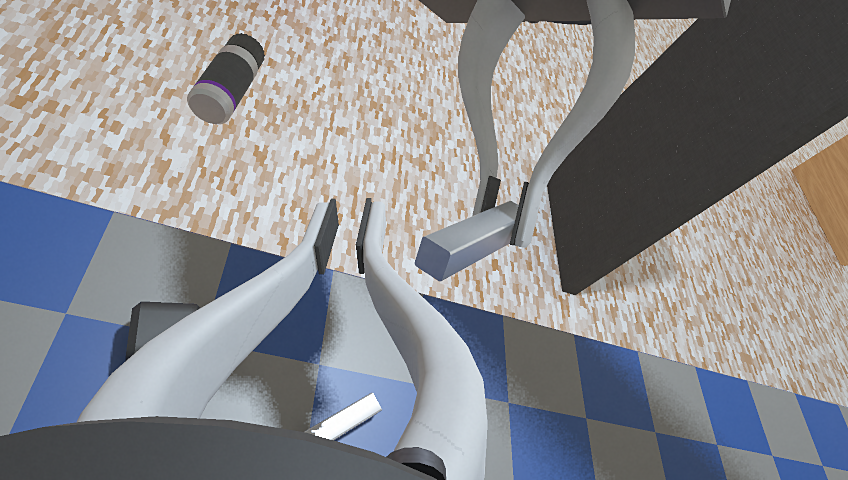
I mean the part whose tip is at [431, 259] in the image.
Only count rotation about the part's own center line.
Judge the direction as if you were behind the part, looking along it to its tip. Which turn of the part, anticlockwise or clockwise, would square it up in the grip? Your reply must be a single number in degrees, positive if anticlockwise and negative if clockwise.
-17
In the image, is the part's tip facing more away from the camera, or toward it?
toward
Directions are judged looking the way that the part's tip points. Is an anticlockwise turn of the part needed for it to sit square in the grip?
no
